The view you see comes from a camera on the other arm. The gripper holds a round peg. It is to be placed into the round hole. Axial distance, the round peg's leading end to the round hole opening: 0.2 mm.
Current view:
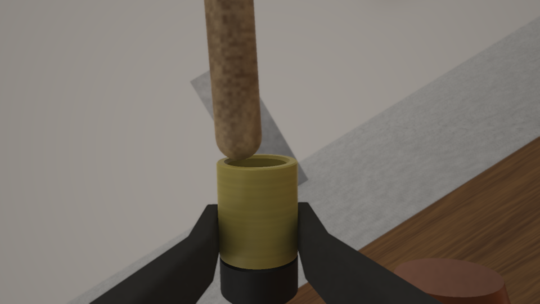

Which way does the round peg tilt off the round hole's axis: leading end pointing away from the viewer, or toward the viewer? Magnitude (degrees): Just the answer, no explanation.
Away, 1.1°
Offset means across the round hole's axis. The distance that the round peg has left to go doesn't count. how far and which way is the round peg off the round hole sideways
4.9 mm left
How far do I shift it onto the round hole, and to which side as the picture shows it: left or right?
4.9 mm to the right
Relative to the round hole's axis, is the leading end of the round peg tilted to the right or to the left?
Right
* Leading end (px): (240, 159)
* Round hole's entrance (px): (256, 160)
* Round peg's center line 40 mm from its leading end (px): (230, 19)
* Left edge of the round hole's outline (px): (227, 161)
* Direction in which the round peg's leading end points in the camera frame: [0.06, 0.98, 0.18]
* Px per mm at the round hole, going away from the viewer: 0.6
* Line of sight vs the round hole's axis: 79.4°
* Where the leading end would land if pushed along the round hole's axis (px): (240, 159)
